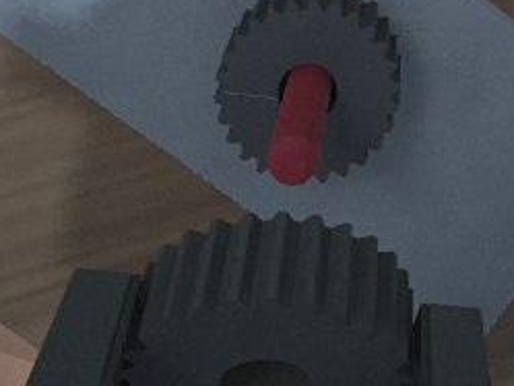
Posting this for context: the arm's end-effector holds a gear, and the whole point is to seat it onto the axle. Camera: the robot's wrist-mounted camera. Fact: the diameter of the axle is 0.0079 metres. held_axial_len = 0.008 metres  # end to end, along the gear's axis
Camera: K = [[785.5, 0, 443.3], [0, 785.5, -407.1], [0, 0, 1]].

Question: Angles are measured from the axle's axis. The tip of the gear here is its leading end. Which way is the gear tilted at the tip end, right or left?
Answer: Left
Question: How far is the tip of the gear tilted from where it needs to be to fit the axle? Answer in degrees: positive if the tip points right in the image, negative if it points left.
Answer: -5°
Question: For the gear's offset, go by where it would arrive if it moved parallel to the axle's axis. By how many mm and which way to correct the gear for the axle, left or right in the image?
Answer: 1.9 mm left
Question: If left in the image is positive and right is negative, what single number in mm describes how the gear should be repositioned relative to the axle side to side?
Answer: +1.9 mm
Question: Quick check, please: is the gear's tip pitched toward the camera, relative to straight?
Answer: Yes
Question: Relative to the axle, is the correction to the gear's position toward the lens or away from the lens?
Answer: Away from the lens
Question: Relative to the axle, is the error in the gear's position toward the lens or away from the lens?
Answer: Toward the lens
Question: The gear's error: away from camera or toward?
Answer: Toward the camera.
